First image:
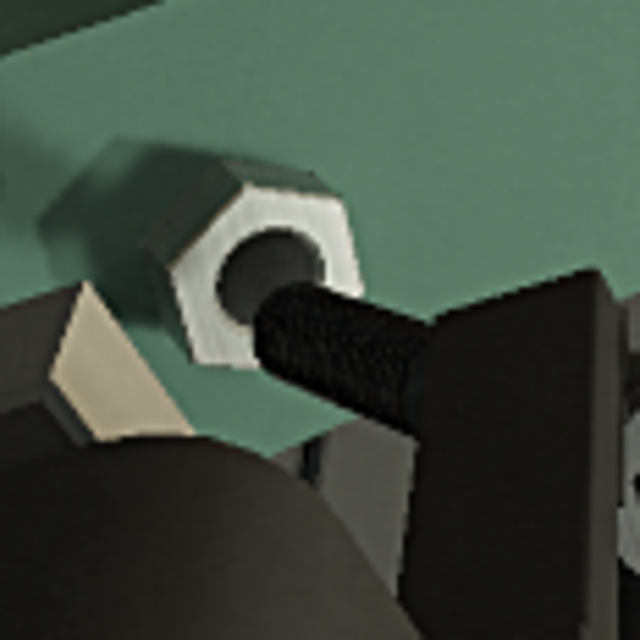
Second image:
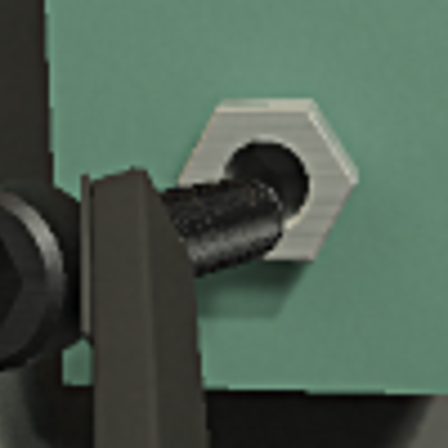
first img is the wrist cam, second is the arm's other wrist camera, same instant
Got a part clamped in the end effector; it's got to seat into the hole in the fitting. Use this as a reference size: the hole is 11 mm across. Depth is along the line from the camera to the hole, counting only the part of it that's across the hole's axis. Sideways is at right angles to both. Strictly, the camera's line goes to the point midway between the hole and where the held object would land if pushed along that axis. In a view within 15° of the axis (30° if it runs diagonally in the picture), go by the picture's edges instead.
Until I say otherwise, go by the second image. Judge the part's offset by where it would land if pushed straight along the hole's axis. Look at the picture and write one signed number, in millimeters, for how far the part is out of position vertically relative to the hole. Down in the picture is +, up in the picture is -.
+2 mm
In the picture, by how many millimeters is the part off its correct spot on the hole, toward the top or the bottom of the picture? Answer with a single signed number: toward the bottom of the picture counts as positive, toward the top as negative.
+2 mm
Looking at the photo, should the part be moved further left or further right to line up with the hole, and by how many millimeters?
Further right, 1 mm
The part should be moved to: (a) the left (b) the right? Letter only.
b
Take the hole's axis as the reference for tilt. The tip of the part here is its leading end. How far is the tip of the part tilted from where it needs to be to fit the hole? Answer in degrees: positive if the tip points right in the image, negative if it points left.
+14°
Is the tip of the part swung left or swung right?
It's swung right.
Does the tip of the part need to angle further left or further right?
Further left
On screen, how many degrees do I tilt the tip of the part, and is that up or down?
5°, up
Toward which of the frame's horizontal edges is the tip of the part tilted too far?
Toward the bottom edge
